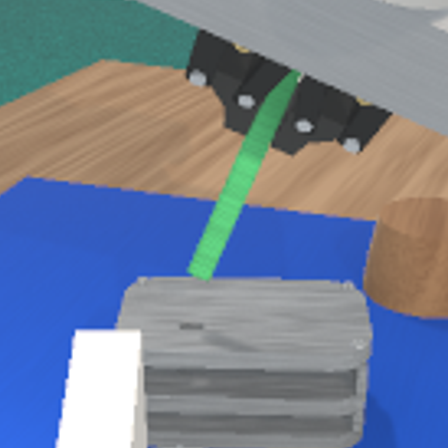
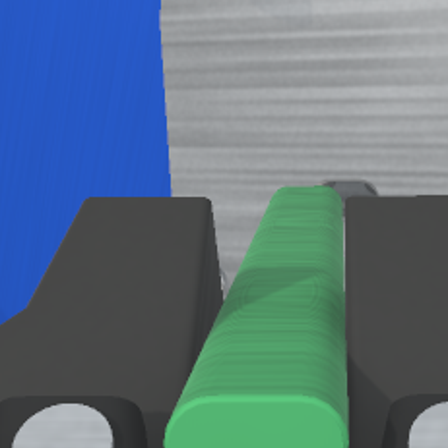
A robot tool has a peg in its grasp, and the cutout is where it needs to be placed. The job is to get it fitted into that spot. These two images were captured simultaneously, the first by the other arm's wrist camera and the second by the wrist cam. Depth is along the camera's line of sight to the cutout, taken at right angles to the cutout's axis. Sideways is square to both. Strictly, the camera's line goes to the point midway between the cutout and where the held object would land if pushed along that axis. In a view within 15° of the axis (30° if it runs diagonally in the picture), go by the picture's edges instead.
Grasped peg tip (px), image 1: (198, 275)
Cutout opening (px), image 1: (191, 325)
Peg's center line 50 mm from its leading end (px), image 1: (259, 135)
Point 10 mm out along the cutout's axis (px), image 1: (191, 298)
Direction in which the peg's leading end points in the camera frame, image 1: [-0.38, 0.81, 0.45]
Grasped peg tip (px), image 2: (306, 204)
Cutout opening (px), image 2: (345, 200)
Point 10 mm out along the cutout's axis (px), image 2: (314, 214)
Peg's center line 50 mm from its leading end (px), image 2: (285, 304)
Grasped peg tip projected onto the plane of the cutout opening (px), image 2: (360, 182)
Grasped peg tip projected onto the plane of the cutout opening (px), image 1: (198, 322)

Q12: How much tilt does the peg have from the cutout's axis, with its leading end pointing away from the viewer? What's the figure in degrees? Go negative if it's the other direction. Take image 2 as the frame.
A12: 21

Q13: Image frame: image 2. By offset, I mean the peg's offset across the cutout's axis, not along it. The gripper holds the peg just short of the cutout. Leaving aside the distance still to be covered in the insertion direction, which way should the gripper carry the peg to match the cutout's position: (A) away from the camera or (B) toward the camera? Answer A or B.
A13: A

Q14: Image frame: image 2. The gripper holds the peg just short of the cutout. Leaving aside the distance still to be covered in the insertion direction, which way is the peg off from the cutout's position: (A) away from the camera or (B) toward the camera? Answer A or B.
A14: B

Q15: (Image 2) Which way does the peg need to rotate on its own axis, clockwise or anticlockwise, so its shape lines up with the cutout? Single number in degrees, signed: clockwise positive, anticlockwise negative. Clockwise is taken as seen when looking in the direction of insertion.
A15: -2
